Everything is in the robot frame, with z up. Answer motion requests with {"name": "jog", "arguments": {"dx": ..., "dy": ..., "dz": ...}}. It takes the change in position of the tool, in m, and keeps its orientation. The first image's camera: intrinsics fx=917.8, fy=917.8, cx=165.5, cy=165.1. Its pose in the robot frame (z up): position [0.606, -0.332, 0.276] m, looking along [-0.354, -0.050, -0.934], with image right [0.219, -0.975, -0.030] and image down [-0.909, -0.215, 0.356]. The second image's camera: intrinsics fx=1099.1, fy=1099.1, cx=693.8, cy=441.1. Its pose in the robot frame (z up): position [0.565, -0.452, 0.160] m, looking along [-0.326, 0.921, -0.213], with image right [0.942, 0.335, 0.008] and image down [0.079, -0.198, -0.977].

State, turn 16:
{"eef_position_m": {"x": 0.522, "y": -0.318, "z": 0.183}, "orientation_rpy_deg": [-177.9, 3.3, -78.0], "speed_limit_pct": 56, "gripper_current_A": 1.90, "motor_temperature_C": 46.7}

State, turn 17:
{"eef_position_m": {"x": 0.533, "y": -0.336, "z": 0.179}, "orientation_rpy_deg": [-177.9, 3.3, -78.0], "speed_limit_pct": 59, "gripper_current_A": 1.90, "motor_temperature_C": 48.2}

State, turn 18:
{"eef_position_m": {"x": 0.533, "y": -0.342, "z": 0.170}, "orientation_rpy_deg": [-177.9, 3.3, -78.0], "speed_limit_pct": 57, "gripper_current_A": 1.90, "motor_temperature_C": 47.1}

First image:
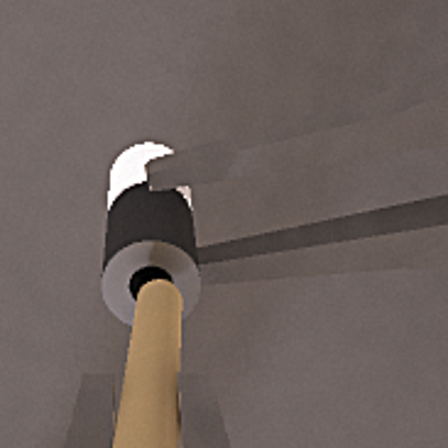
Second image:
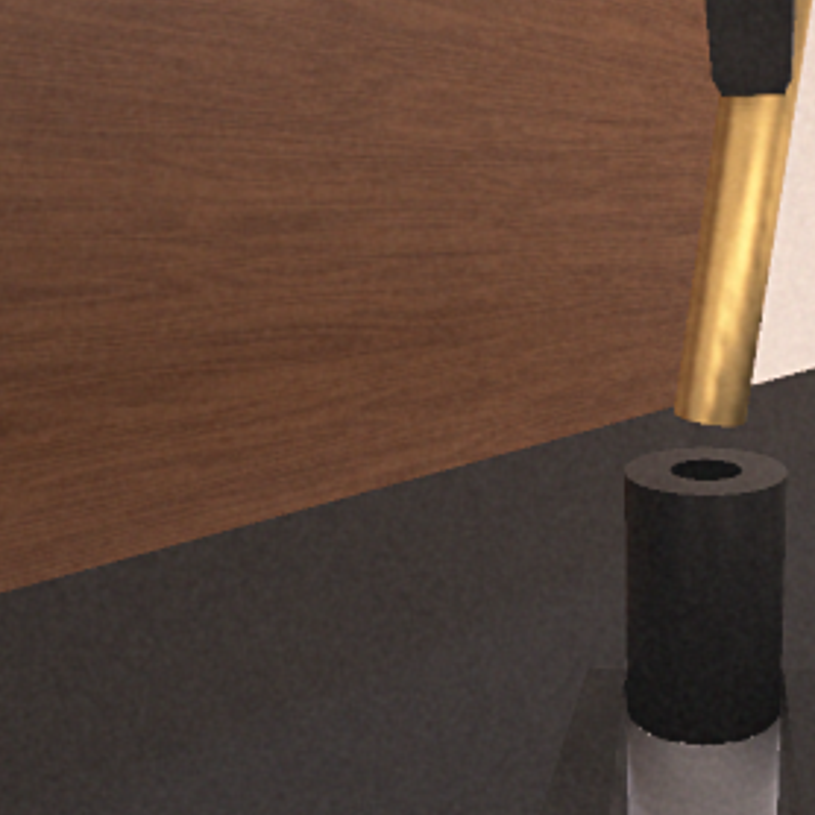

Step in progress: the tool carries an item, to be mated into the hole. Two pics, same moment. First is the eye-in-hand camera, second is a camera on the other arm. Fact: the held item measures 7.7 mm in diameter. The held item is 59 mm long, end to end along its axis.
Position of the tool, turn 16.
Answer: {"x": 0.522, "y": -0.318, "z": 0.183}
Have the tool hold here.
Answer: {"name": "jog", "arguments": {"dx": 0.000, "dy": 0.000, "dz": 0.000}}
